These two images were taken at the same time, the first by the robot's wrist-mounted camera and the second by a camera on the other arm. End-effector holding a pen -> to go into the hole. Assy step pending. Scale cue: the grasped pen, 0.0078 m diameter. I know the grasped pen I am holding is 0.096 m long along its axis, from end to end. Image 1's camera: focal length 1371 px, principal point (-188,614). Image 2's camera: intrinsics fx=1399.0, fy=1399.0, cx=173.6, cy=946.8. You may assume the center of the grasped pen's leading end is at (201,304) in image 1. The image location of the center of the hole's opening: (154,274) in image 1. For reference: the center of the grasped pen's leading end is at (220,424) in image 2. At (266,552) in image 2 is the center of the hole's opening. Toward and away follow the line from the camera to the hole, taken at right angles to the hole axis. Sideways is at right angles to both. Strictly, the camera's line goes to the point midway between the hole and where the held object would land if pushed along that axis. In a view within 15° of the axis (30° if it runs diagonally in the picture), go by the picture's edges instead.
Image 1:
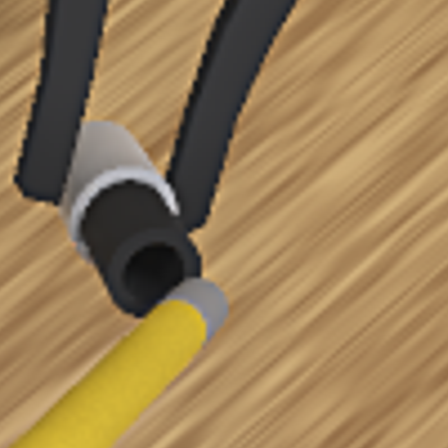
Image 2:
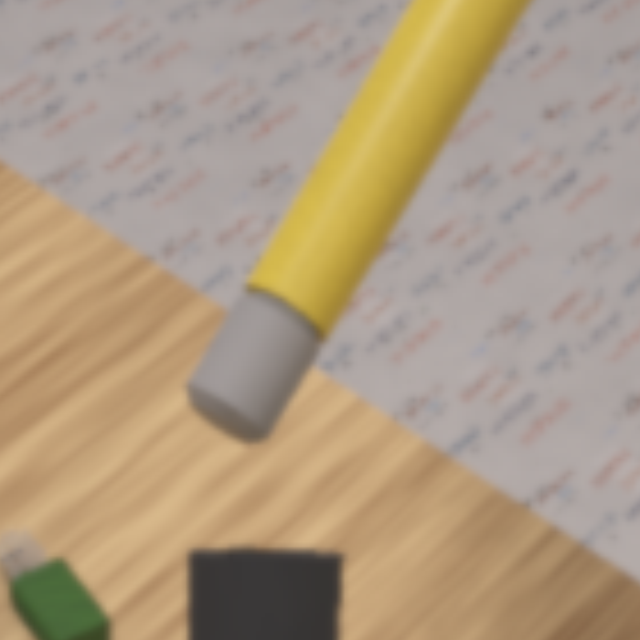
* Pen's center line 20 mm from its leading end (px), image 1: (146,360)
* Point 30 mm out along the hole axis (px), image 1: (207,366)
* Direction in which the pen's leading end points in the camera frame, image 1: [0.52, -0.49, 0.70]
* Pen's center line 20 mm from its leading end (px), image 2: (357,193)
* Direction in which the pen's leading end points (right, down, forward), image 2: [-0.53, 0.83, 0.16]
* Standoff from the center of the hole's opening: 9.8 mm
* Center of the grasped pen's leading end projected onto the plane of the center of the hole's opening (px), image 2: (216,551)
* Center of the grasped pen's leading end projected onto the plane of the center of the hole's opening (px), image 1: (183,277)
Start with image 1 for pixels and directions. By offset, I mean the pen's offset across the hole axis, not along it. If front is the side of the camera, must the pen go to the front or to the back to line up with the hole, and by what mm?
To the front, 2.8 mm.
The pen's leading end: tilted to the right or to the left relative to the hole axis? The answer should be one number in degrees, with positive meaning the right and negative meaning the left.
26
